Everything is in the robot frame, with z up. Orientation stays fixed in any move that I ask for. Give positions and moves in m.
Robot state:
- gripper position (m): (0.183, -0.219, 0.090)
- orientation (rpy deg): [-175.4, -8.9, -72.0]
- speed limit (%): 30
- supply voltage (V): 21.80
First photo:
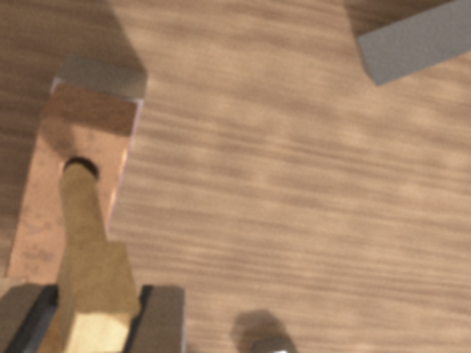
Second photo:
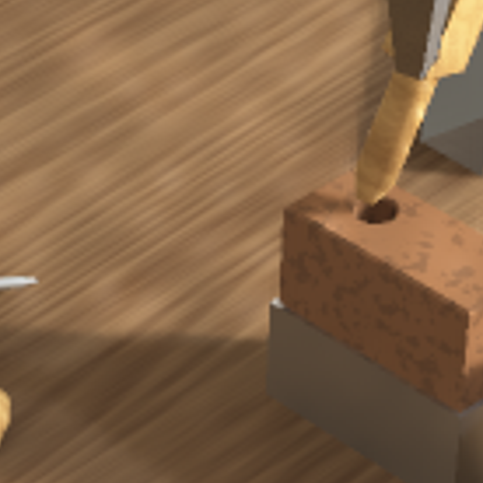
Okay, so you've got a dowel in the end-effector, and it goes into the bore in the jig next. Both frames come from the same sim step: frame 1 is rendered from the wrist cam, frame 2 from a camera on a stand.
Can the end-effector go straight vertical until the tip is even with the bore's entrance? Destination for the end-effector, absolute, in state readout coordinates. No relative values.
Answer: (0.183, -0.219, 0.087)

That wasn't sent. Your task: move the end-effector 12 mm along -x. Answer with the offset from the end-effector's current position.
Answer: (-0.012, 0.000, 0.000)

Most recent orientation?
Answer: [-175.4, -8.9, -72.0]
